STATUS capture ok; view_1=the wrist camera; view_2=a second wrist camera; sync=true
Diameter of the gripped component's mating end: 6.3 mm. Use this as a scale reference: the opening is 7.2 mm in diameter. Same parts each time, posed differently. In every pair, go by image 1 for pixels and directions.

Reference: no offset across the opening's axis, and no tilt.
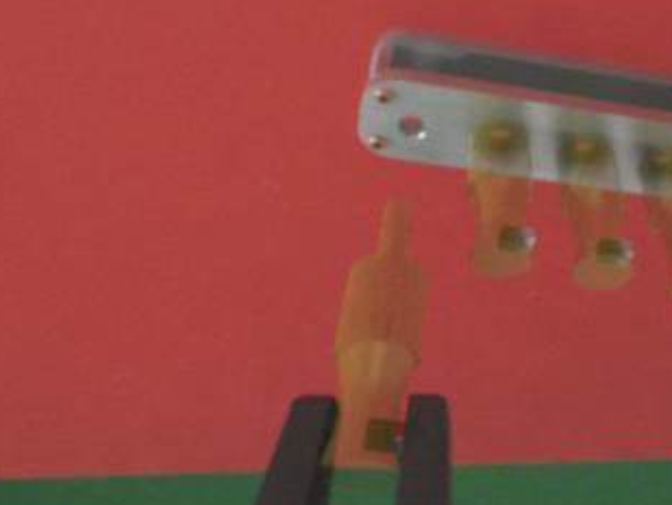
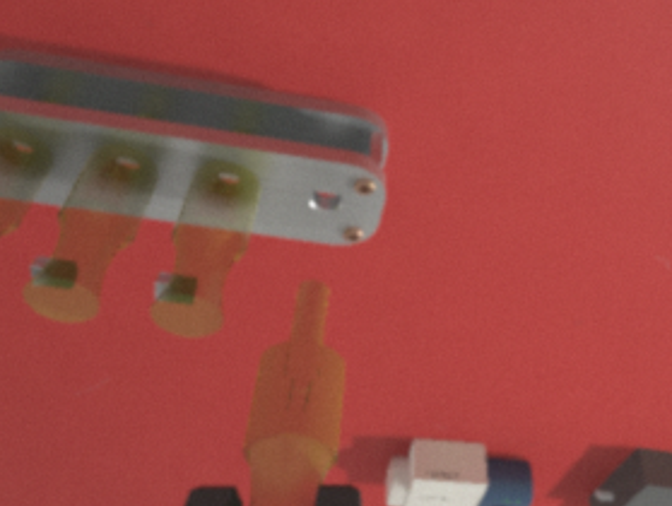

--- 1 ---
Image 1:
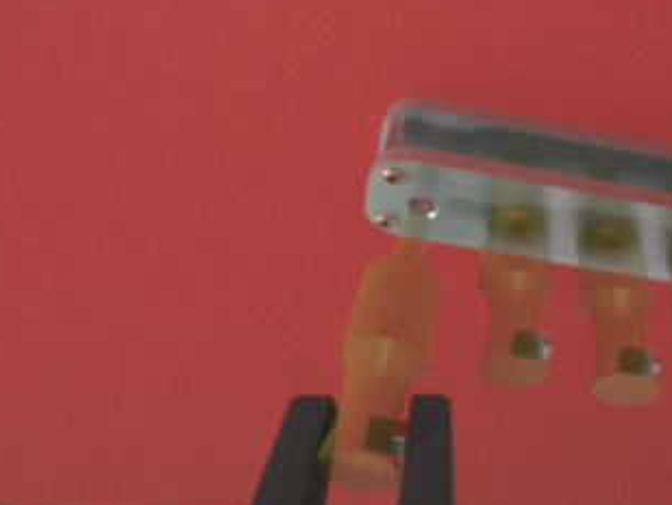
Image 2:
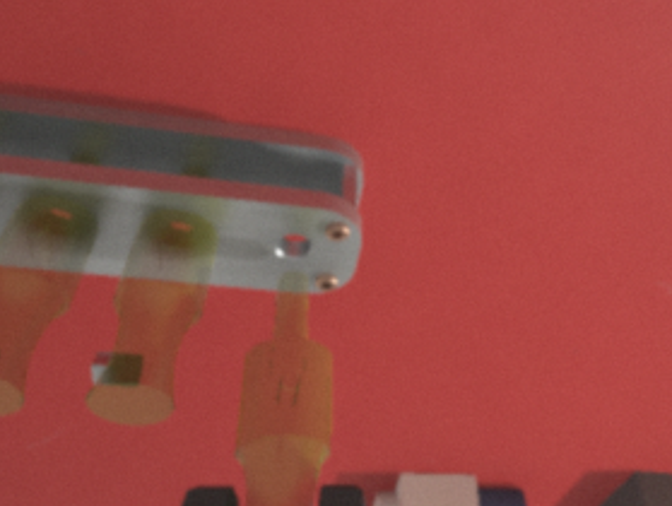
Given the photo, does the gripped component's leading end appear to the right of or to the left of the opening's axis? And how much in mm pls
0.6 mm left
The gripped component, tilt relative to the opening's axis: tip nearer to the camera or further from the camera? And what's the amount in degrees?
4° further
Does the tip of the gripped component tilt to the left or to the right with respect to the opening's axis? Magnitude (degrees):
3° right
